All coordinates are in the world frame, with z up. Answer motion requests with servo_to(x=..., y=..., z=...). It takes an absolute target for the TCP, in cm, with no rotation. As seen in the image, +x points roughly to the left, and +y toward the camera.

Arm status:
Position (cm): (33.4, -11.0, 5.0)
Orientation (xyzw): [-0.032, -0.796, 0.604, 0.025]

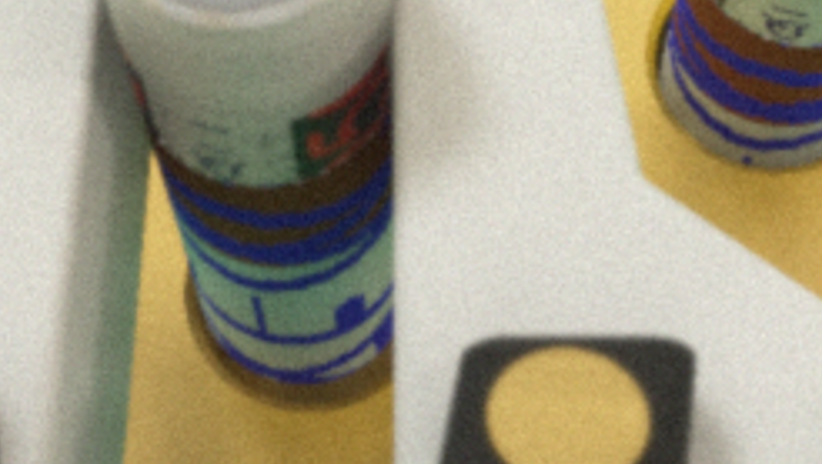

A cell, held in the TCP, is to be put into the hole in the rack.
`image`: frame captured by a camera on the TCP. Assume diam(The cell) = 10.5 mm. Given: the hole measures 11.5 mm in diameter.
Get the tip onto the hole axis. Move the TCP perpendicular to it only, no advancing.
servo_to(x=33.4, y=-11.0, z=5.0)
